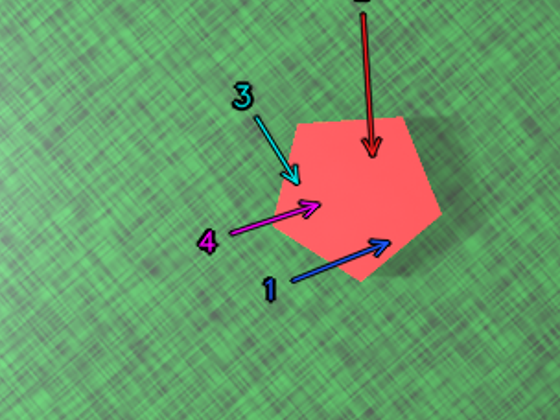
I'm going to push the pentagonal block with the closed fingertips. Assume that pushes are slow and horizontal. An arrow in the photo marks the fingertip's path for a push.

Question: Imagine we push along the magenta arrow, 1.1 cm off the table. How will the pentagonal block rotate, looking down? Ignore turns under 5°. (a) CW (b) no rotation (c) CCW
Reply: b

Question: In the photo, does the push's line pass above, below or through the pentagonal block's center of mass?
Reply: Through it

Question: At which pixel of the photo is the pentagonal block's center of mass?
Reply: [353, 191]
